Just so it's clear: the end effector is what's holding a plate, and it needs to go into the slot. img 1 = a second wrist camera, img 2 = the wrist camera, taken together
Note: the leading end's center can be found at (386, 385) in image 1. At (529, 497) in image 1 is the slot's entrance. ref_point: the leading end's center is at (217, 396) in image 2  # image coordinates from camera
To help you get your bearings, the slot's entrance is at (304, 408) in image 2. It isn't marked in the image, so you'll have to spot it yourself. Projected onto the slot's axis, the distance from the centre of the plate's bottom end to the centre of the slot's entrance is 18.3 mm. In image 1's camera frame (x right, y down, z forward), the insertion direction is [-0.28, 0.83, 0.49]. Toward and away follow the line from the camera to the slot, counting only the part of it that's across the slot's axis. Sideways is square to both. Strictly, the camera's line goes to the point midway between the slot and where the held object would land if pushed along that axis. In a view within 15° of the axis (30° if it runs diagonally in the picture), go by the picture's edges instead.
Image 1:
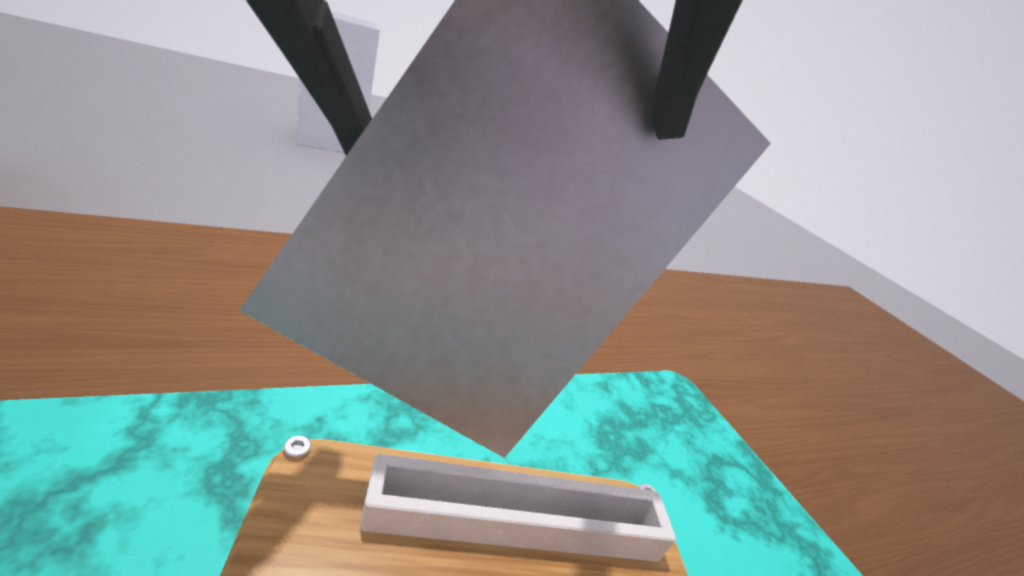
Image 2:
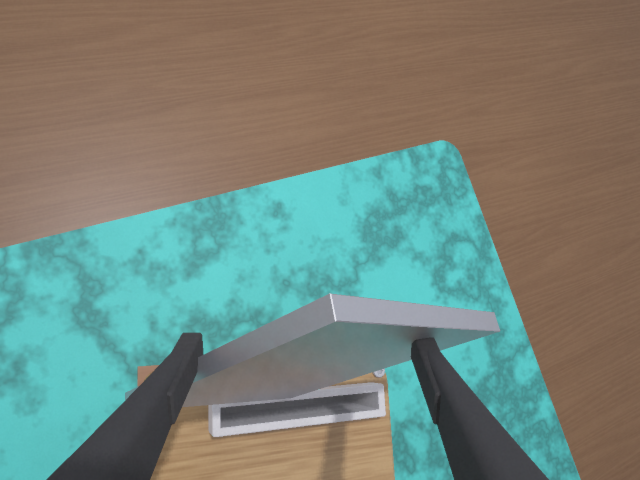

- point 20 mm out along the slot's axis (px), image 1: (556, 441)
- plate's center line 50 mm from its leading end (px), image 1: (524, 207)
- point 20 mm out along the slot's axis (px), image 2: (322, 414)
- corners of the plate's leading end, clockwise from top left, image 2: (124, 392), (288, 383), (290, 398), (125, 412)
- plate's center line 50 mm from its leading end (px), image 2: (311, 360)
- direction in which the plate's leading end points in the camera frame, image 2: [-0.67, 0.40, 0.62]
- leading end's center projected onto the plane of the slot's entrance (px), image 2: (209, 391)
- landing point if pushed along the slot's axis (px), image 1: (374, 440)
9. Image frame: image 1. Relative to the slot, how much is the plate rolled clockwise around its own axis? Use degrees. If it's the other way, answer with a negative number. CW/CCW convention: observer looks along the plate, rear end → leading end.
+1
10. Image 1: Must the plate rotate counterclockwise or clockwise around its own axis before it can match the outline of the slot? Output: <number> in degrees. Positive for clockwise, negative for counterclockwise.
-1
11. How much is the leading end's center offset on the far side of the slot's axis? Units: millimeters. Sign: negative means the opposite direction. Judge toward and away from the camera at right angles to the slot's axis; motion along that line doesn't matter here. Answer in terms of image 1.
+0.5
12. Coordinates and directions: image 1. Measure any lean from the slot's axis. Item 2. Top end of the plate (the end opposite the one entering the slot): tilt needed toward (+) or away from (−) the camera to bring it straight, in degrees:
20°
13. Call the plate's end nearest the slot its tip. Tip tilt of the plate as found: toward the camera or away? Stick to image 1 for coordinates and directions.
As found, the tip is tilted 20° toward the camera.
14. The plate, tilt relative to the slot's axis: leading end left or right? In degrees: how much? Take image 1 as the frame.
left, 19°
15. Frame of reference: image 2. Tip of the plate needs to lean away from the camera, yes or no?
Yes
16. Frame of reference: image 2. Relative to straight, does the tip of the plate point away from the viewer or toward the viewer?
toward
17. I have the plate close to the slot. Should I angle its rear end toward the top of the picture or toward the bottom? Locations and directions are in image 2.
Bottom
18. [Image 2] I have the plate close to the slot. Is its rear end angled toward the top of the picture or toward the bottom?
Top
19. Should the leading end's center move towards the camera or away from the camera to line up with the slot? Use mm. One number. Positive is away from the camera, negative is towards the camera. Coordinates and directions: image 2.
+39.1
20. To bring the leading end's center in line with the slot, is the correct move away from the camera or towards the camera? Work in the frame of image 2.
away
